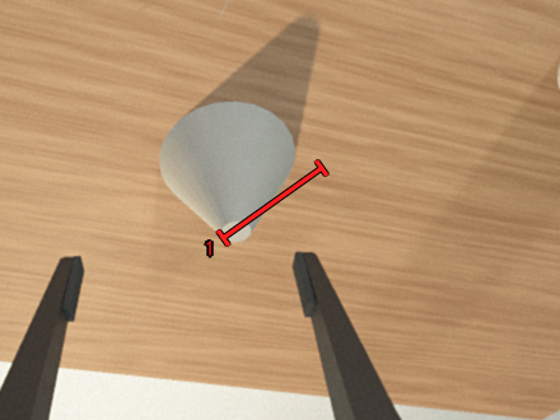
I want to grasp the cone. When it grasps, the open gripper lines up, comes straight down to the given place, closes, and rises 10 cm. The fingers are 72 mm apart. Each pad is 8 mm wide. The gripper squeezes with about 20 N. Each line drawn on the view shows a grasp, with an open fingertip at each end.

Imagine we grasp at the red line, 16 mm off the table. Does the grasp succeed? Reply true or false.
false
